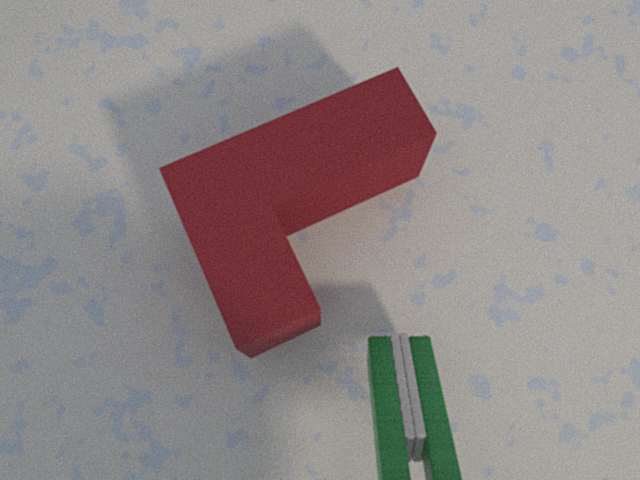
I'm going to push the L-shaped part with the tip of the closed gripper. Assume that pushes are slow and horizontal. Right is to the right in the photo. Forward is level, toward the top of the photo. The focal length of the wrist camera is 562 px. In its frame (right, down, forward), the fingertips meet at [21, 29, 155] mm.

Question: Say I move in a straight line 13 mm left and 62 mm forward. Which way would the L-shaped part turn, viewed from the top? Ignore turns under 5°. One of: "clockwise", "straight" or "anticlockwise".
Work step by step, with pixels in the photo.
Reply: The push goes from [397, 345] to [348, 141].
In the photo, it goes mostly up.
The center of mass is at [289, 204]. Projected to the push's height, it's at [290, 210].
The push's line passes right of the center of mass.
Pushing up, right of the center of mass, turns it counterclockwise.
Answer: anticlockwise

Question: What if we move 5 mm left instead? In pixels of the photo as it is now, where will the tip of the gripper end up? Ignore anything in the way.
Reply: [379, 345]

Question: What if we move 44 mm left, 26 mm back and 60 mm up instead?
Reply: [177, 469]

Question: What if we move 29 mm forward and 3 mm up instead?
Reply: [395, 239]

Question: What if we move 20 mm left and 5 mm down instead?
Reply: [325, 346]

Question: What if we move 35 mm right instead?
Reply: [525, 345]
